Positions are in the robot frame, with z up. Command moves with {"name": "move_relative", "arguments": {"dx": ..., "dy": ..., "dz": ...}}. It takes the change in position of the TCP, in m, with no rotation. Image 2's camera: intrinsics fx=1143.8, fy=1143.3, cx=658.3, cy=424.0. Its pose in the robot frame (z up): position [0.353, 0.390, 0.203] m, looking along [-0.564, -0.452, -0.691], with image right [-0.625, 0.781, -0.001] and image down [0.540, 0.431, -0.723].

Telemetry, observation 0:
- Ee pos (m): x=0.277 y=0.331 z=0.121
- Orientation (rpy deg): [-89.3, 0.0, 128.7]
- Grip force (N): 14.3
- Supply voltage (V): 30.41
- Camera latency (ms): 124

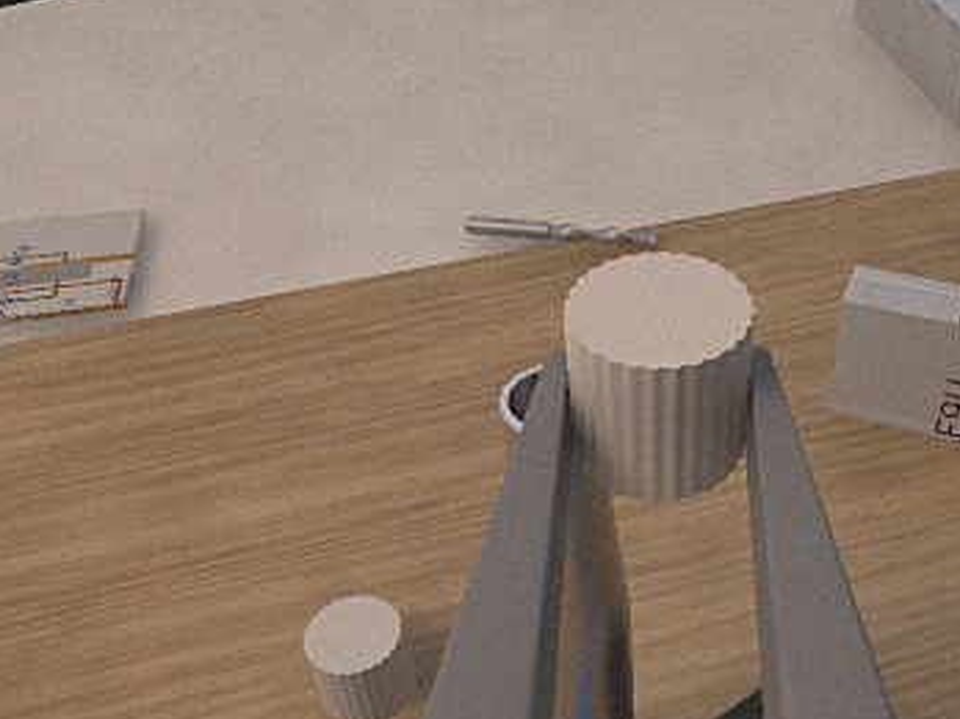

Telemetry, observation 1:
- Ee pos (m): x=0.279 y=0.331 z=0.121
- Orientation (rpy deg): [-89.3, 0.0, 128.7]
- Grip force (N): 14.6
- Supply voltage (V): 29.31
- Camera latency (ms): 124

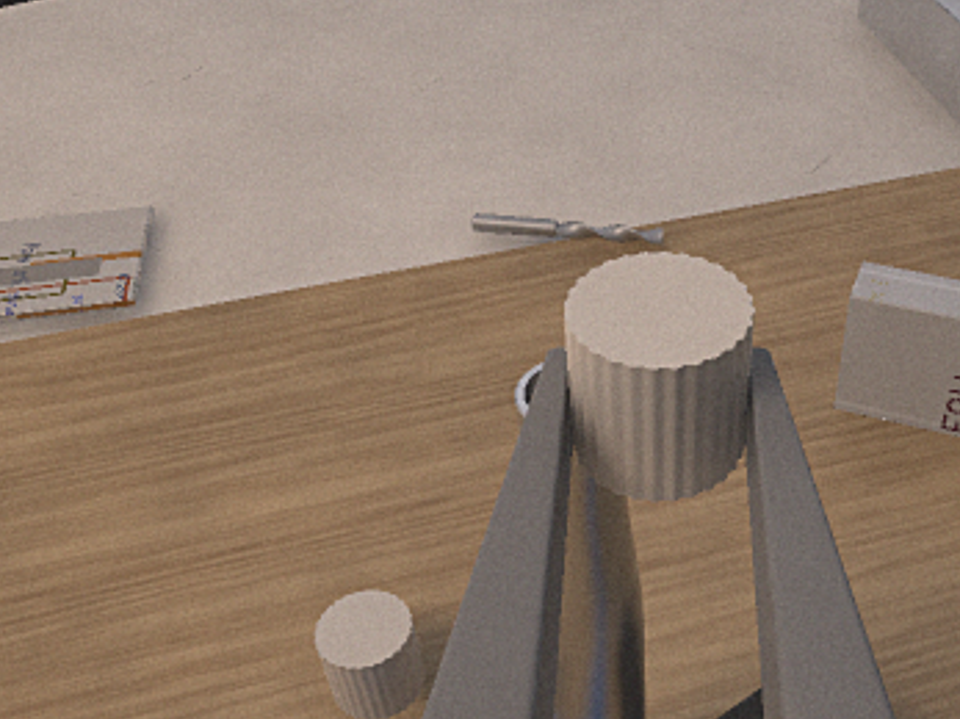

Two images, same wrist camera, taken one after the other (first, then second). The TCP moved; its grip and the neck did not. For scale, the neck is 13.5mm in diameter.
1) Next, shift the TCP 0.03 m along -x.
{"name": "move_relative", "arguments": {"dx": -0.030, "dy": 0.000, "dz": 0.000}}
